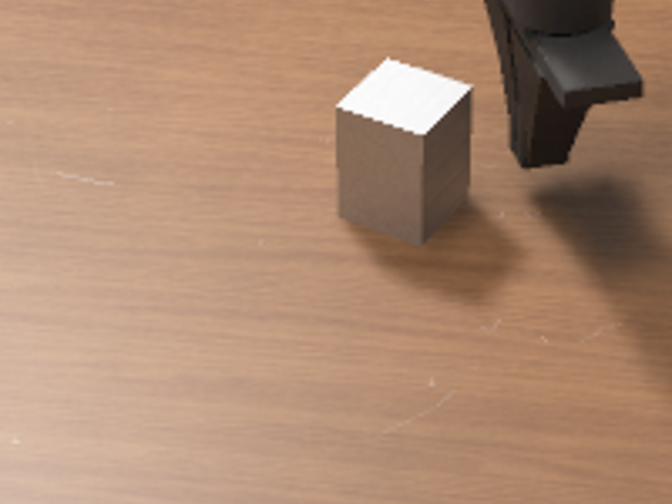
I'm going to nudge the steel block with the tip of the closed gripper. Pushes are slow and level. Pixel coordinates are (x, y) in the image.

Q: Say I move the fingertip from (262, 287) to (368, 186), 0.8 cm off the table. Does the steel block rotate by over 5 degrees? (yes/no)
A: yes
